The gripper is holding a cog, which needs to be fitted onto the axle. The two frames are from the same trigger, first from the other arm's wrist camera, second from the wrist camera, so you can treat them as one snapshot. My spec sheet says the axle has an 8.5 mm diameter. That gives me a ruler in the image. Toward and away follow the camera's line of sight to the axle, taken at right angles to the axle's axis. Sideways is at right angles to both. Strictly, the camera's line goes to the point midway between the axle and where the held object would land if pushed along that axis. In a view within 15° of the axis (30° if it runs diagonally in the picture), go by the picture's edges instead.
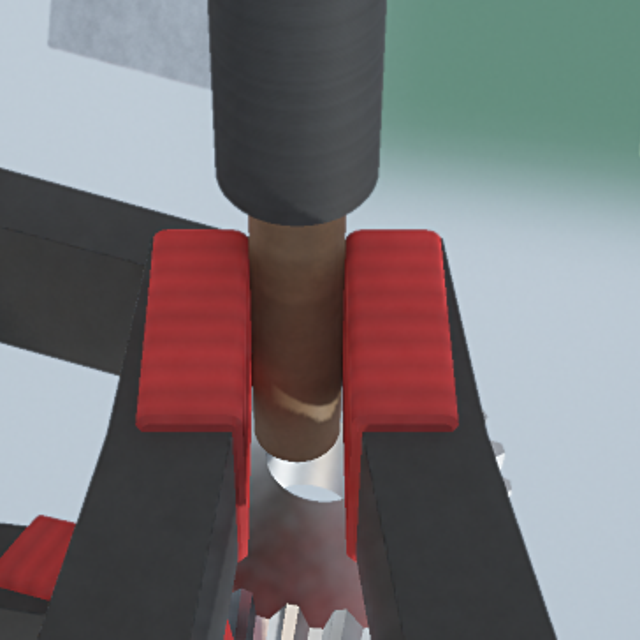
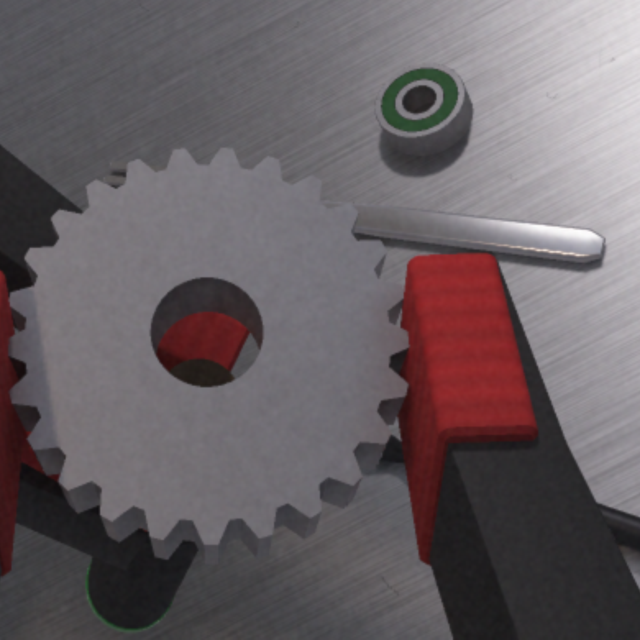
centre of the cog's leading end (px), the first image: (319, 457)
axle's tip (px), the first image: (297, 425)
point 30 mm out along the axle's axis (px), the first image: (297, 595)
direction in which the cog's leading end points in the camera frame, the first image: [0.11, -0.85, -0.51]
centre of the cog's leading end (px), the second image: (207, 362)
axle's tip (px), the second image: (200, 398)
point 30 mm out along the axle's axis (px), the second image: (244, 282)
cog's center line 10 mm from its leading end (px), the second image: (206, 331)
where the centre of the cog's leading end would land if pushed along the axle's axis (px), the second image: (202, 376)
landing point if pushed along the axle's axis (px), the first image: (319, 432)
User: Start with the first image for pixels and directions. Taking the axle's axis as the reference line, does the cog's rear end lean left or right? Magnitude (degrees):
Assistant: left, 6 degrees
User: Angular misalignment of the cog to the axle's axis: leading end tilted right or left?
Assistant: right
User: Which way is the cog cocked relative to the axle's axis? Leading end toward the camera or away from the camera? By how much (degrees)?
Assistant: away, 6 degrees
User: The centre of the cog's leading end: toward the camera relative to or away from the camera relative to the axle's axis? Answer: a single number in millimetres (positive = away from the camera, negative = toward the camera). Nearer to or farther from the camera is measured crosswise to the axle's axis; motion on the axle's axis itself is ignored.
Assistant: -0.8
